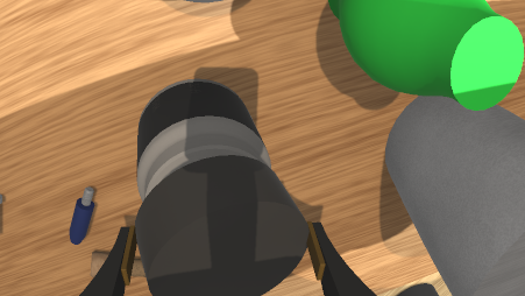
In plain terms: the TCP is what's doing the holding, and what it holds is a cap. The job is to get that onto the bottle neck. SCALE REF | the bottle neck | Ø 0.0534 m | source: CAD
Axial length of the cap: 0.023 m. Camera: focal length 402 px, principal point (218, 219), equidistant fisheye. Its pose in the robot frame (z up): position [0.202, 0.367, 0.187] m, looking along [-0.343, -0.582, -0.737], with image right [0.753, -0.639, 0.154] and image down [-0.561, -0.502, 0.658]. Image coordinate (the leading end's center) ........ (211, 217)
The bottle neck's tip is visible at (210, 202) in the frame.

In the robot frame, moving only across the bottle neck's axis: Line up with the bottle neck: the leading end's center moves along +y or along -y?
-y
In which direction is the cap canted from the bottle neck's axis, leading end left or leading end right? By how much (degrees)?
left, 9°
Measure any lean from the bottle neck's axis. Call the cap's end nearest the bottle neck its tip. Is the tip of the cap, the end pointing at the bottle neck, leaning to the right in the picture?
No
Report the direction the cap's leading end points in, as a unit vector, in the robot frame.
[-0.07, 0.18, -0.98]
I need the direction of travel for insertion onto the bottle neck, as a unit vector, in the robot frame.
[0.00, 0.00, -1.00]
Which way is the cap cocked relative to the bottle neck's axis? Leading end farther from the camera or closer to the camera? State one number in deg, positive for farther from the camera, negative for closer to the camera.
-6
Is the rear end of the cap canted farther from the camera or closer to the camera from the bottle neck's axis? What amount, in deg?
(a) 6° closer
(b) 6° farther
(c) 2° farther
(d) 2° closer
b
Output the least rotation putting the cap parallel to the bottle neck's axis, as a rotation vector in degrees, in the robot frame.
[-10, -4, 0]
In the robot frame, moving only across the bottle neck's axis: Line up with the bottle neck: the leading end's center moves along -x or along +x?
-x
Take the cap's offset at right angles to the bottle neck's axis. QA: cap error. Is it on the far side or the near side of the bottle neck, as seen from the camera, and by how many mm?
Near side, 6.0 mm
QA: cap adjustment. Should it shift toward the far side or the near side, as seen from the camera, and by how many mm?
Far side, 6.0 mm
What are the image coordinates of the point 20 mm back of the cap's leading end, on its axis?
(229, 258)
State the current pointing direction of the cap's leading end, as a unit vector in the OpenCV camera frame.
[-0.32, -0.69, 0.65]
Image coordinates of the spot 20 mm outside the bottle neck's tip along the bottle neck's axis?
(217, 235)
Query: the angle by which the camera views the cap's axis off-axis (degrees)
49°
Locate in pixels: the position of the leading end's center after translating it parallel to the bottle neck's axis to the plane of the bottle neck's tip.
(205, 191)
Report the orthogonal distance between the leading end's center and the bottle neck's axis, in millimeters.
6.1 mm
